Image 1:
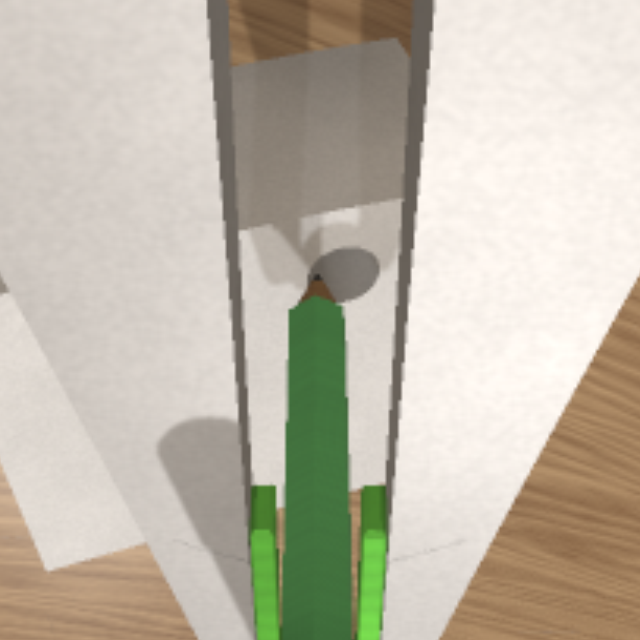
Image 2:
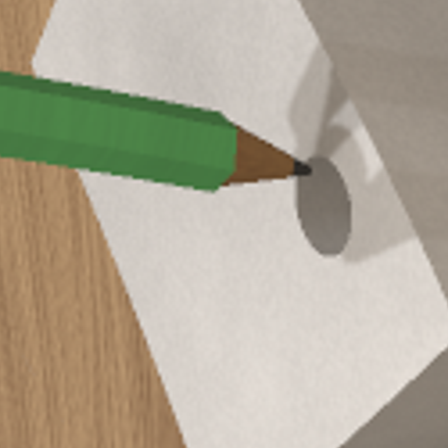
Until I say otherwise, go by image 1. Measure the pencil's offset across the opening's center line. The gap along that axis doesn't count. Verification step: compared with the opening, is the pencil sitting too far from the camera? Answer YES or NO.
NO
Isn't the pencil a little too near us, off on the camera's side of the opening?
Yes
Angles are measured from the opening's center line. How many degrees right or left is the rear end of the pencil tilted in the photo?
11° left.
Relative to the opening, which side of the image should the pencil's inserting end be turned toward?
Left
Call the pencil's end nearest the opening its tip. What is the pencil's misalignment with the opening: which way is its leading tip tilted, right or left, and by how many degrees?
Right, 11 degrees
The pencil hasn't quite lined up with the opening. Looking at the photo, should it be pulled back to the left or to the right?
It should be pulled back to the right.
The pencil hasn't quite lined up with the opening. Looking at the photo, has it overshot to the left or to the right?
It has overshot to the left.
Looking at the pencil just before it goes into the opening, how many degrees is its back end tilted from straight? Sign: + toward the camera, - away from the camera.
+12°
